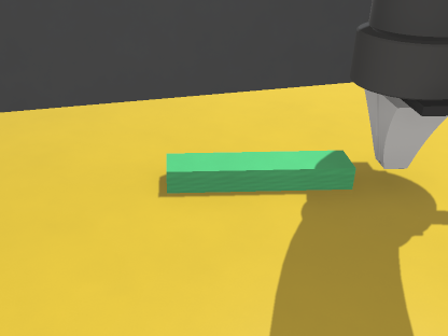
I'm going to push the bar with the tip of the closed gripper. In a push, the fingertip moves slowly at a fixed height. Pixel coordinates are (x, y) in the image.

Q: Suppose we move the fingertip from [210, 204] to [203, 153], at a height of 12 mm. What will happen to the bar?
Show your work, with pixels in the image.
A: In the image, it goes mostly up.
The center of mass is at [257, 171]. Projected to the push's height, it's at [258, 166].
The push's line passes left of the center of mass.
Pushing up, left of the center of mass, turns it clockwise.
Answer: It slides, and turns clockwise by about 35° (seen from above).
